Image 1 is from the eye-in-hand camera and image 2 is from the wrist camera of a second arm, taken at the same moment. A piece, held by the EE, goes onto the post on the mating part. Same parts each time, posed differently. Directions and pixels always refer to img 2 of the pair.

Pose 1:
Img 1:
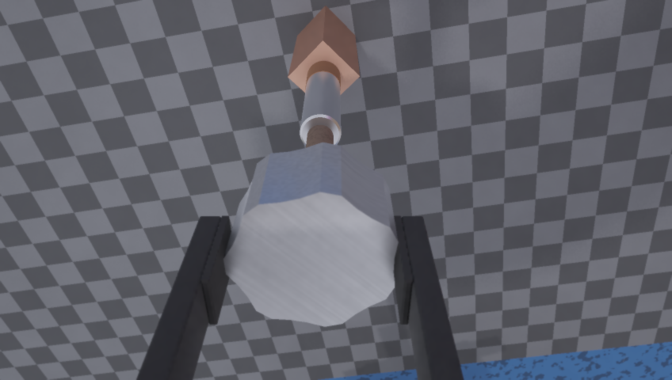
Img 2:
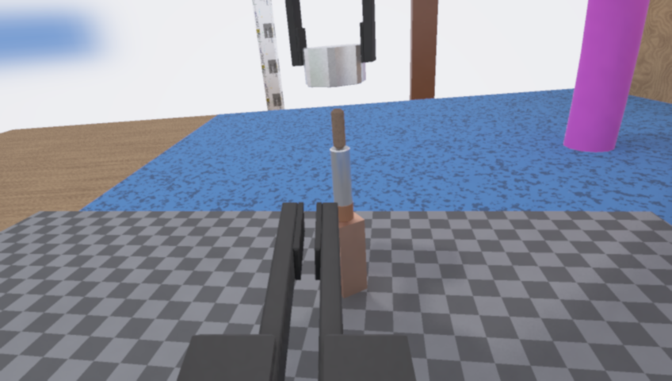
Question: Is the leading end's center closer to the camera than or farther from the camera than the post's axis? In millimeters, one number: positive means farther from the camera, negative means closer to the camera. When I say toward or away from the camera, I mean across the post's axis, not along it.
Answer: 0.0
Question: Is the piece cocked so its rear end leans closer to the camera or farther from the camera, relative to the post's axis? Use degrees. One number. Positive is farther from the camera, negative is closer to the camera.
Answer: 0

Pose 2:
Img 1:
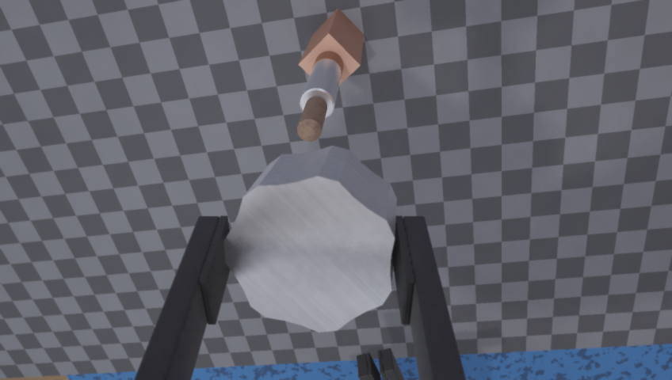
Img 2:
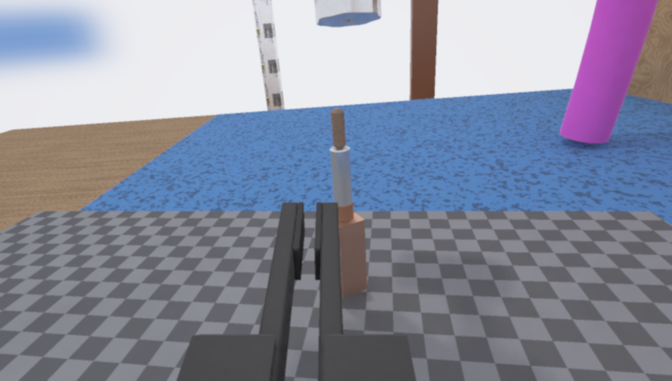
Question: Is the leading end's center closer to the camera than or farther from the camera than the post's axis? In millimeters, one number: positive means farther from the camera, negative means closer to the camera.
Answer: -2.7
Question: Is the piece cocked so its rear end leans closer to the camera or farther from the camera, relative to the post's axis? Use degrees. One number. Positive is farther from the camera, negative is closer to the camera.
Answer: 9
